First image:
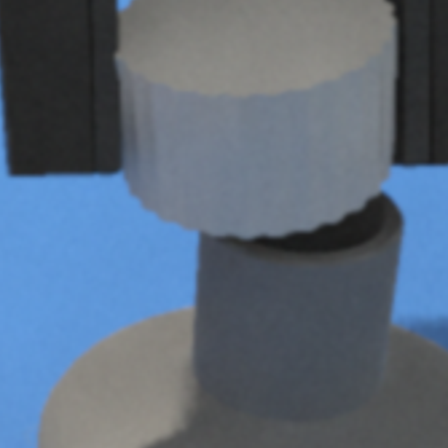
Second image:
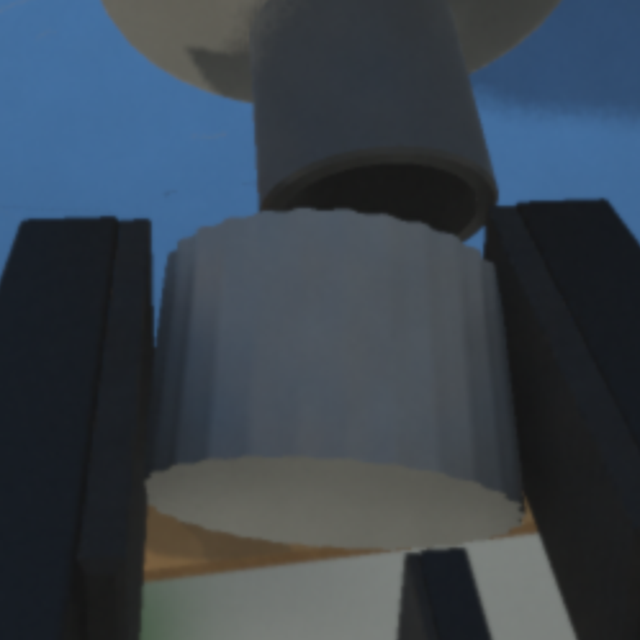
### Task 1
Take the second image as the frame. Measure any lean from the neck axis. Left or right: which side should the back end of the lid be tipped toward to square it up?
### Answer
Right
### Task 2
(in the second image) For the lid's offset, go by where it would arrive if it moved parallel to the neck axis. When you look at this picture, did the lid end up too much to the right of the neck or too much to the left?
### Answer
left
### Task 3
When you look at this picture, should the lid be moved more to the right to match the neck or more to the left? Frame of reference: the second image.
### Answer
right
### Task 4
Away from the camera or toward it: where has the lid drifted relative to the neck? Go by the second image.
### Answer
Toward it
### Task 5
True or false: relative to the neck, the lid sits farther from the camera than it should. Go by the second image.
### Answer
False
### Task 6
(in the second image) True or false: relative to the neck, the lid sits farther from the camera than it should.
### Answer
False
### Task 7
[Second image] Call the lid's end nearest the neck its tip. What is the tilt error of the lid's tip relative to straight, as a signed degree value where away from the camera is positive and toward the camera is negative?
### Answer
-3°
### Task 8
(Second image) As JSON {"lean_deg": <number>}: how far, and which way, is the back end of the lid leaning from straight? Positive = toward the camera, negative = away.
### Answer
{"lean_deg": -3}
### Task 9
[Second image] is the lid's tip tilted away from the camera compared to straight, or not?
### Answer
no
